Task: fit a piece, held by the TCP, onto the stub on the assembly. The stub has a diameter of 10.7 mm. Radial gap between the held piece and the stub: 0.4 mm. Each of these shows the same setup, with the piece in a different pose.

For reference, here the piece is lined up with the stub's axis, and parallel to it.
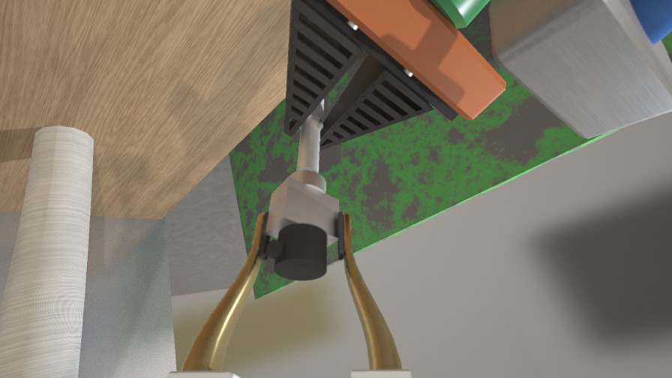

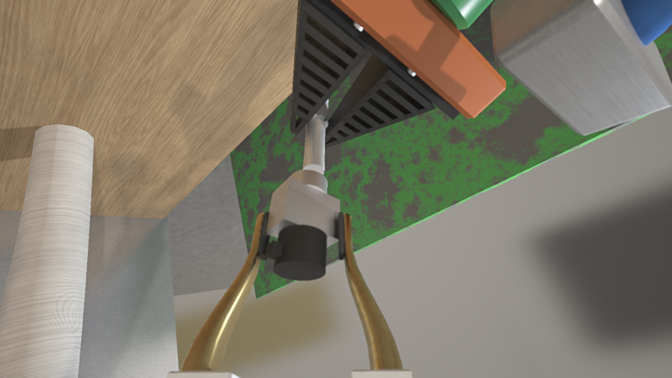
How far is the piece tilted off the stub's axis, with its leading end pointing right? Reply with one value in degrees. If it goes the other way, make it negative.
+1

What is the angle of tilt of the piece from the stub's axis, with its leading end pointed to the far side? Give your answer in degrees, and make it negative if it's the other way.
-2

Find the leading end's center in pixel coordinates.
(308, 181)

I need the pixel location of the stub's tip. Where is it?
(313, 171)

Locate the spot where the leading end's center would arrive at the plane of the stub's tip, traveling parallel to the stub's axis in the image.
(309, 167)

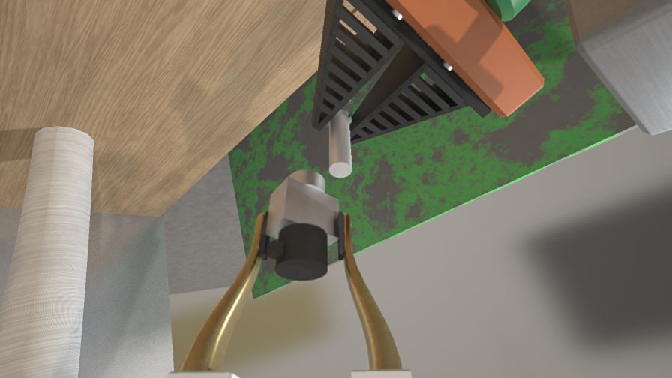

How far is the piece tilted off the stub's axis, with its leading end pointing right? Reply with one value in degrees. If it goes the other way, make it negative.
-1

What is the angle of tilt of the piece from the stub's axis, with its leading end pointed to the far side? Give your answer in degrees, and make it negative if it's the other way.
0

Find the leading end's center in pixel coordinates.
(306, 182)

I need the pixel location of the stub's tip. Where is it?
(340, 170)

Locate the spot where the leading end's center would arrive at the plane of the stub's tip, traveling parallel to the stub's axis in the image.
(306, 177)

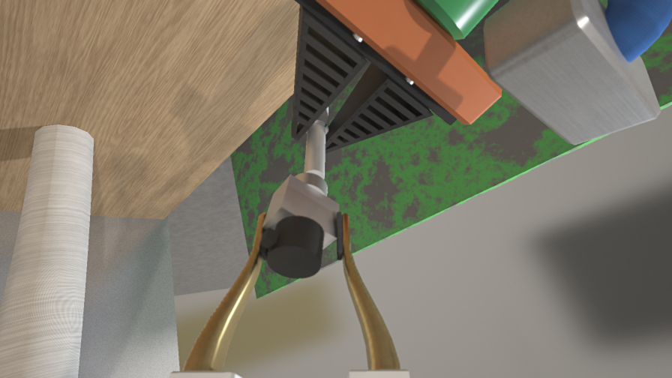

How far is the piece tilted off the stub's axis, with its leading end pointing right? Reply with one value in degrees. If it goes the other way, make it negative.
+5

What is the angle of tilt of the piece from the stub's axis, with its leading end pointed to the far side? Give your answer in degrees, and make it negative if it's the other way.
+10

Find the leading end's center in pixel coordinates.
(308, 187)

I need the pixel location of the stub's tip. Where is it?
(314, 177)

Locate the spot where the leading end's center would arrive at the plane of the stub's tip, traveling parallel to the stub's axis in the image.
(309, 172)
